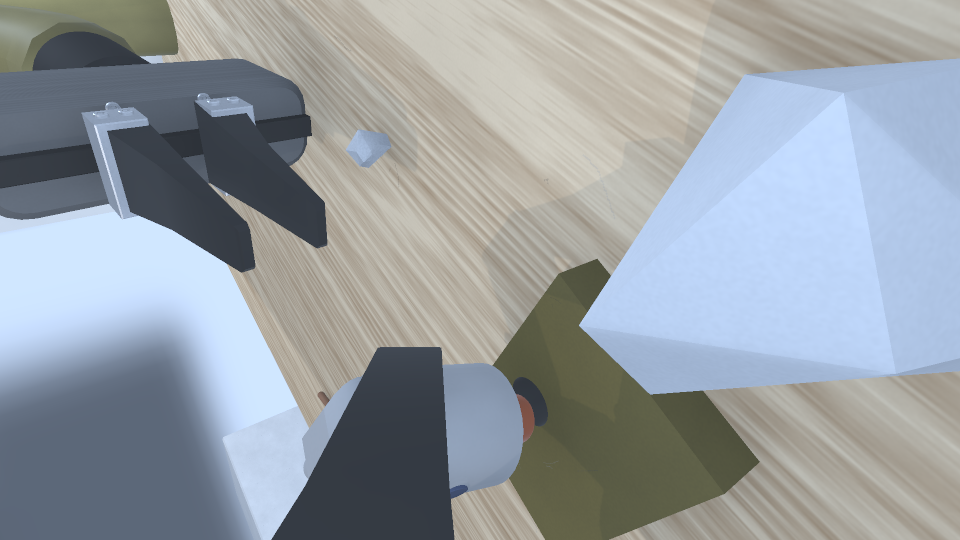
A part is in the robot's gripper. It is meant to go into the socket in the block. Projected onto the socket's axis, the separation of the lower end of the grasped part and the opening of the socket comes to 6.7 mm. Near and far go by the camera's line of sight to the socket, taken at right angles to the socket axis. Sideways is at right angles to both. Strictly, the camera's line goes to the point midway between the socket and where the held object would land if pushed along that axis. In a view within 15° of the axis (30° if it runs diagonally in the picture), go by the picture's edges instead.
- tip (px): [518, 418]
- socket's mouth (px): [529, 401]
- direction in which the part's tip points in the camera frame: [0.80, 0.06, 0.60]
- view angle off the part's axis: 49 degrees
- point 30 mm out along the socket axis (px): [451, 444]
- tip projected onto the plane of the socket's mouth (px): [535, 408]
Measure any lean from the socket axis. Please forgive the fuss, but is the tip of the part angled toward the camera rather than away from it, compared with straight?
No
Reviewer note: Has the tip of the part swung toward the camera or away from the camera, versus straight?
The tip has swung 13° away from the camera.
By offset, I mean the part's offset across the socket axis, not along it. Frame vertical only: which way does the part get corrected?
Toward the top
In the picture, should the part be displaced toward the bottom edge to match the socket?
No
